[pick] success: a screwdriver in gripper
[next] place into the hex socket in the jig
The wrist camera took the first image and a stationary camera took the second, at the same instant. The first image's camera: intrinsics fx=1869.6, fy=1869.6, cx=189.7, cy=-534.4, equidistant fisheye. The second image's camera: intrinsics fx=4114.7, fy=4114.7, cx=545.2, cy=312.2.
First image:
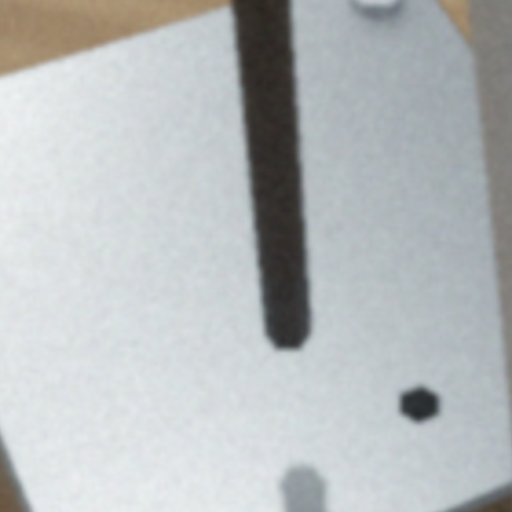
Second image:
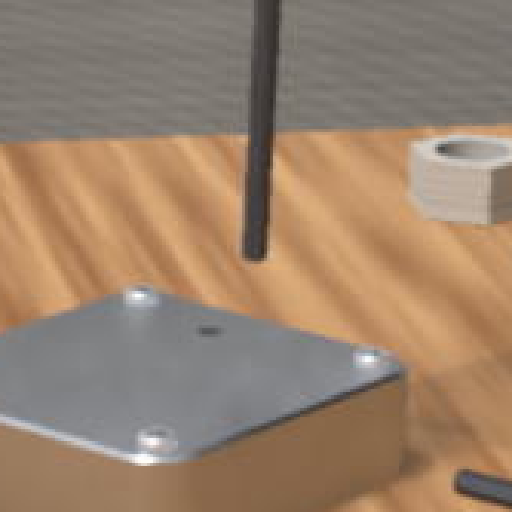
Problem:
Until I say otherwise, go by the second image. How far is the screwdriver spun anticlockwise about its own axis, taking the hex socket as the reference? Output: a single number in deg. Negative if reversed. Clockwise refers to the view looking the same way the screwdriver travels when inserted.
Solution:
-23
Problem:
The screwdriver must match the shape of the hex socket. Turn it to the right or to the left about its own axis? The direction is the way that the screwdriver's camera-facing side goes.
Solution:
right
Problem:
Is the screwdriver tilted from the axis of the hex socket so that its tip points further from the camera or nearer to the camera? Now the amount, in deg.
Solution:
further, 2 deg
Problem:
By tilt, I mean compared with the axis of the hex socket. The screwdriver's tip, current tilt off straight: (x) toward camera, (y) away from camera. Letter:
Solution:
y
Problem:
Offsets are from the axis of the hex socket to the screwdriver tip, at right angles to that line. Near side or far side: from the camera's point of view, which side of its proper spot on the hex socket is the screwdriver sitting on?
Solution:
Near side
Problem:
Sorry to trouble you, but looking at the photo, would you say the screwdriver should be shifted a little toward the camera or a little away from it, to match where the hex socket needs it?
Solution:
away
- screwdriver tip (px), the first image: (288, 335)
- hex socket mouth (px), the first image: (419, 404)
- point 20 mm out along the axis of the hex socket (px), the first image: (434, 262)
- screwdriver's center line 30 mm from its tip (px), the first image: (267, 75)
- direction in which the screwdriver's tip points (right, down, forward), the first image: [0.08, 0.85, 0.53]
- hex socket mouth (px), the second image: (210, 331)
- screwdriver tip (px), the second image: (254, 258)
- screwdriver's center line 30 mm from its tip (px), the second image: (265, 49)
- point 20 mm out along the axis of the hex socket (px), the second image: (212, 195)
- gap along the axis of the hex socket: 13.4 mm
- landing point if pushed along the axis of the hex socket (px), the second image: (252, 350)
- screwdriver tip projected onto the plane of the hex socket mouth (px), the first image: (288, 425)
